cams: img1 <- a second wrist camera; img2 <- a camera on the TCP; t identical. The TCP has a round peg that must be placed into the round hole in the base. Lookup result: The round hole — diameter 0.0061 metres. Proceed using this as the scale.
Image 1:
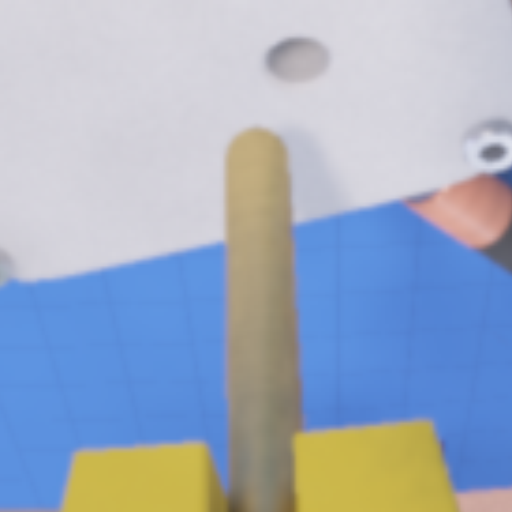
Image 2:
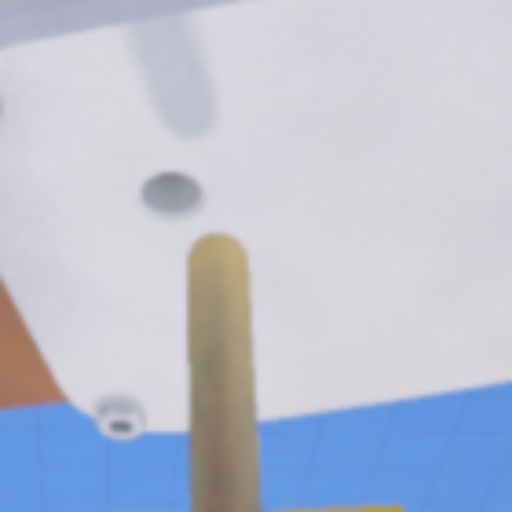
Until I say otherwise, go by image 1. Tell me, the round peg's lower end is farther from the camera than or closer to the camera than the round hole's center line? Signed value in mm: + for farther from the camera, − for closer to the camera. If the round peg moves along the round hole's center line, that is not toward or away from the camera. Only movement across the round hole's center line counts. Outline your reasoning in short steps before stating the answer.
Image 1: tip at (256, 135), round hole at (298, 65)
Image 2: tip at (216, 239), round hole at (170, 197)
Let g be the gap along the axis, d the offset away from image 1's camera, and s the offset to the right in image 1
s ≈ -4.2 mm
In image 1 it looks 6.1 mm out along the axis: 0.71 g + 0.71 d + 0.02 s = 6.1
In image 2 it looks 4.0 mm out along the axis: 0.73 g - 0.68 d - 0.03 s = 4.0
Solving: g = 6.9 mm, d = 1.8 mm
So: +1.8

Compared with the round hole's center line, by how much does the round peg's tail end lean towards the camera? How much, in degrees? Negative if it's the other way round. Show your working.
Tip at (256, 135)
30 mm back along its center line: (265, 427)
If it were straight, that would be at (265, 427)
The difference has a component of 0.0 px closer to the camera
At about 6.42 px/mm, that's 0.0 / 6.42 = 0.0 mm
Its tail end leans asin(0.0 / 30) = 0° that way
So: 0

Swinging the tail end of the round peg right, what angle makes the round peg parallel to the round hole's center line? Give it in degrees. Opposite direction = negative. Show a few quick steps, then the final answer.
Tip at (256, 135)
30 mm back along its center line: (265, 427)
If it were straight, that would be at (265, 427)
The difference has a component of 0.0 px right
At about 13.14 px/mm, that's 0.0 / 13.14 = 0.0 mm
Its tail end leans asin(0.0 / 30) = 0° that way
So: 0
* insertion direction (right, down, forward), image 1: [-0.02, -0.68, 0.73]
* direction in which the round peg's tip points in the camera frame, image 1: [-0.02, -0.68, 0.73]
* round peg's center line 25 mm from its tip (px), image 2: (224, 467)
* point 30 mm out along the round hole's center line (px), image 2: (171, 457)
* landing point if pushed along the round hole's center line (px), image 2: (214, 186)
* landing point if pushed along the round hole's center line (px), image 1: (254, 80)
